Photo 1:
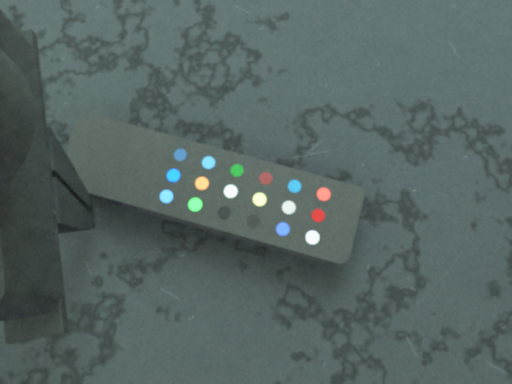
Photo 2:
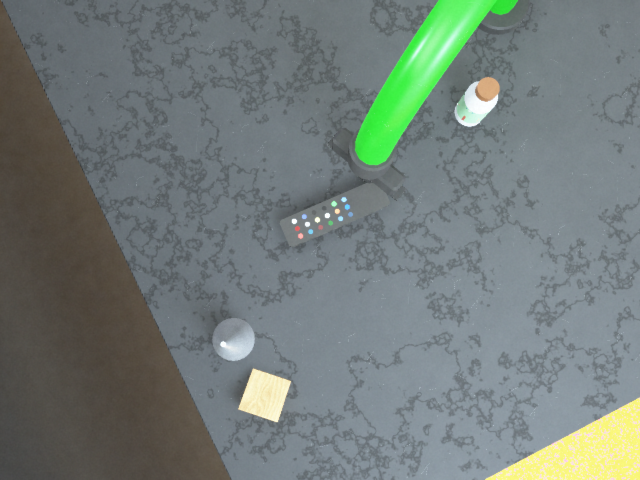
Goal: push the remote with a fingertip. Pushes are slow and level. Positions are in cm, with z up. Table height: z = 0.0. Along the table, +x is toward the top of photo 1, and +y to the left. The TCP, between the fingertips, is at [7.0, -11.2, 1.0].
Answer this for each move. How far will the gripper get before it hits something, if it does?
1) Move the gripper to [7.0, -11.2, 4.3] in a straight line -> All the way
